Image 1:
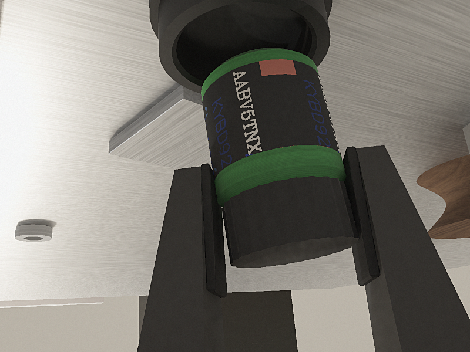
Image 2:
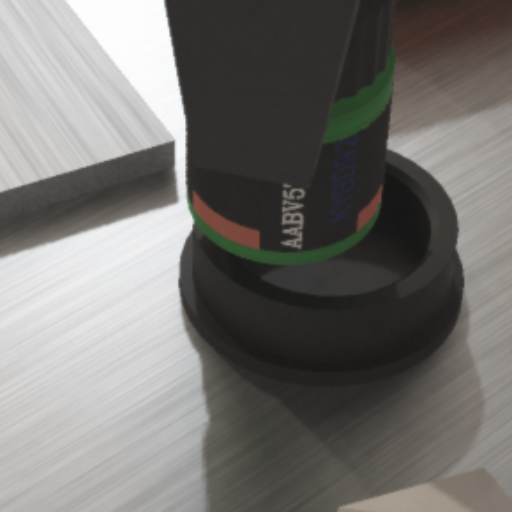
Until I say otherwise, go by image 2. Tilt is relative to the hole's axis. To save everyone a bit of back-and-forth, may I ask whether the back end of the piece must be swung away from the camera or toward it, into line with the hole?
Away

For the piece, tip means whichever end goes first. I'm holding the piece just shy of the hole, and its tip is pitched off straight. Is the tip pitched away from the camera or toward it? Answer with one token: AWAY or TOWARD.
AWAY

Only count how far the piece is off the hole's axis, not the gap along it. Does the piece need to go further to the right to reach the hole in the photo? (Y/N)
Y

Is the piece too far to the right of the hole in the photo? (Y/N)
N

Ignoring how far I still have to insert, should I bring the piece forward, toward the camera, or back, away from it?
I should bring it back.

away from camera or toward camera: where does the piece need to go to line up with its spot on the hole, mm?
away from camera, 1.3 mm

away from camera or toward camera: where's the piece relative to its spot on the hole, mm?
toward camera, 1.3 mm
